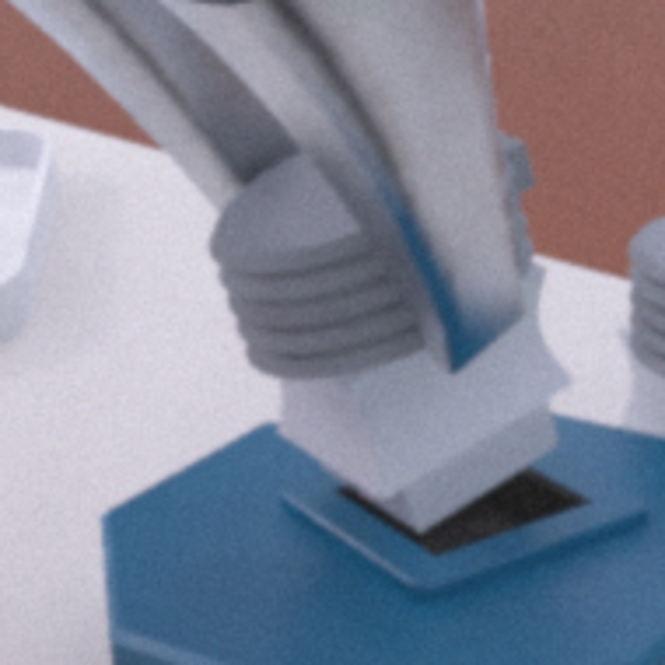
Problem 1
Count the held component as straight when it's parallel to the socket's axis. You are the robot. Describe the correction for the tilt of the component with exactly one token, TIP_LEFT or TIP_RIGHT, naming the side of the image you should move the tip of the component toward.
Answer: TIP_LEFT
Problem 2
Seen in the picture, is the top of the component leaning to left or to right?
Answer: left
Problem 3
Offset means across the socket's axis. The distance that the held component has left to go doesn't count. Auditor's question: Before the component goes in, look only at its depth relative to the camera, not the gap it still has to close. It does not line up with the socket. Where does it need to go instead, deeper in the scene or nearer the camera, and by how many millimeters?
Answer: Nearer the camera, 2.5 mm
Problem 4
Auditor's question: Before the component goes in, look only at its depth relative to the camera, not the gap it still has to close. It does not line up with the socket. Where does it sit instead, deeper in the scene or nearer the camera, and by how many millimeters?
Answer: Deeper in the scene, 2.5 mm
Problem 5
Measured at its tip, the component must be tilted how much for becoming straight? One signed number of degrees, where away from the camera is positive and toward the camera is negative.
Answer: -8°
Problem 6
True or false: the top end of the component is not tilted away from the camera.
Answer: True
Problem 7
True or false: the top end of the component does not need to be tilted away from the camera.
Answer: False
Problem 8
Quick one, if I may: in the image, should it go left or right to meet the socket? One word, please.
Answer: right
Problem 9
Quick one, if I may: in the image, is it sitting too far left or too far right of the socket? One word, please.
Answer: left
